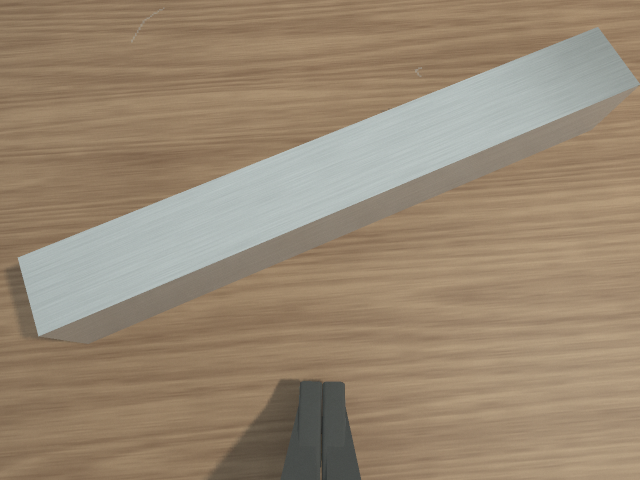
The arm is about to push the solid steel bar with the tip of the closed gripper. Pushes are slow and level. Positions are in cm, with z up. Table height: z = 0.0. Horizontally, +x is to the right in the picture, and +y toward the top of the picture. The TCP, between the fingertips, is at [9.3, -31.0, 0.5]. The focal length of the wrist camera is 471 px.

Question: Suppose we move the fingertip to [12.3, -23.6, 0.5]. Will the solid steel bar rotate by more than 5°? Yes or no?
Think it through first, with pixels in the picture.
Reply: The push goes from [322, 392] to [415, 147].
In the picture, it goes mostly up.
The center of mass is at [343, 185]. Projected to the push's height, it's at [342, 194].
The push's line passes right of the center of mass.
Pushing up, right of the center of mass, turns it counterclockwise.
Answer: Yes
